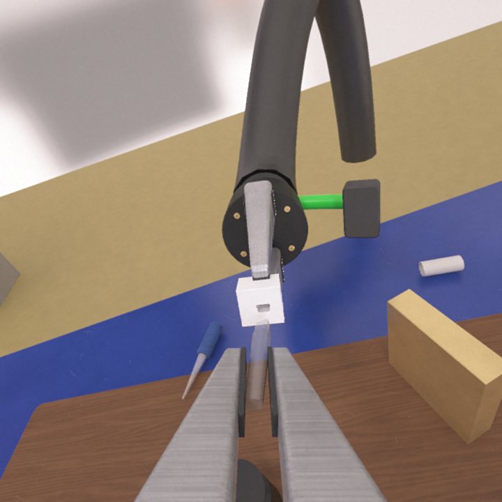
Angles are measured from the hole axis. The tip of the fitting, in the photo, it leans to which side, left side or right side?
right
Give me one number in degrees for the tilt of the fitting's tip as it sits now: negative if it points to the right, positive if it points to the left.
-2.5°
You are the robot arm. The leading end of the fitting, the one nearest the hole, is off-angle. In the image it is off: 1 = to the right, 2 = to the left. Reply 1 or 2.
1
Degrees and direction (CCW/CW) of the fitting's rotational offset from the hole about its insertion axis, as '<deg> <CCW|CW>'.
18.4 CCW
